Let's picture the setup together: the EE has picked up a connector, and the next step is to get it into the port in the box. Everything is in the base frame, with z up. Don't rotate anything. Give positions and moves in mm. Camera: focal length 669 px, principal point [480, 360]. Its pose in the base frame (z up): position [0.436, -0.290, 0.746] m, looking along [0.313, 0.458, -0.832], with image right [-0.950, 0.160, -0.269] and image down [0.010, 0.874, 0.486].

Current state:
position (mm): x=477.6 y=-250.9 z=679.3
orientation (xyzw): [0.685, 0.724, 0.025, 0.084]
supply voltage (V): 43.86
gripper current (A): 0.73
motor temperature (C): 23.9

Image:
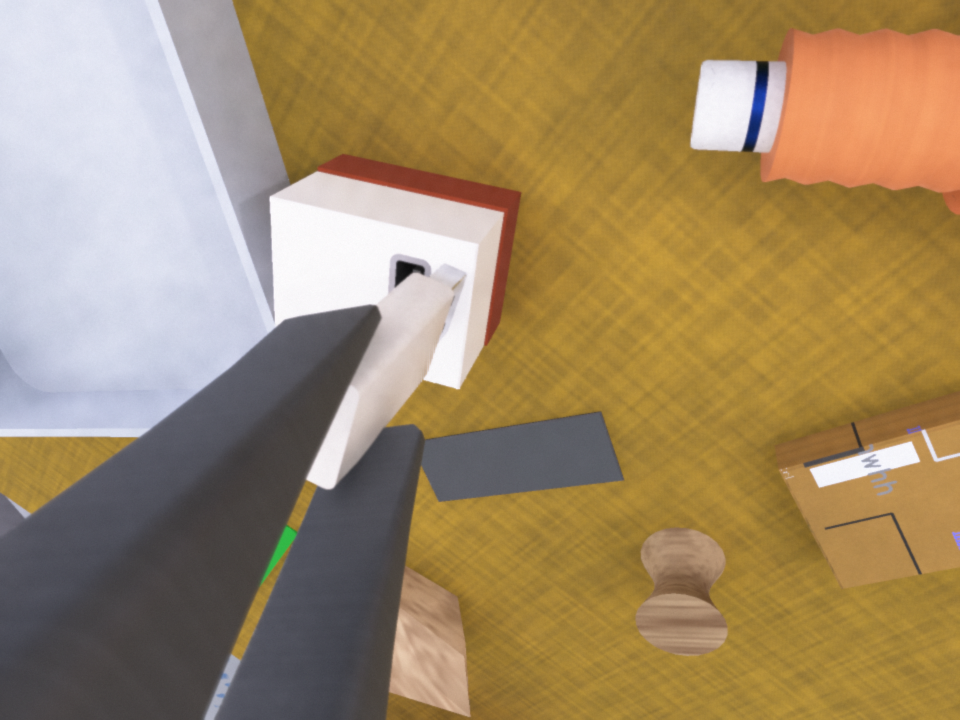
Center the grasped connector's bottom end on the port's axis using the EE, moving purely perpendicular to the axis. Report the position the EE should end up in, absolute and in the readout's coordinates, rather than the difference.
x=484.7 y=-251.3 z=679.3
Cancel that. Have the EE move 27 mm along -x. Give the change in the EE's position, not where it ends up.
x=-27.0 y=0.0 z=0.0
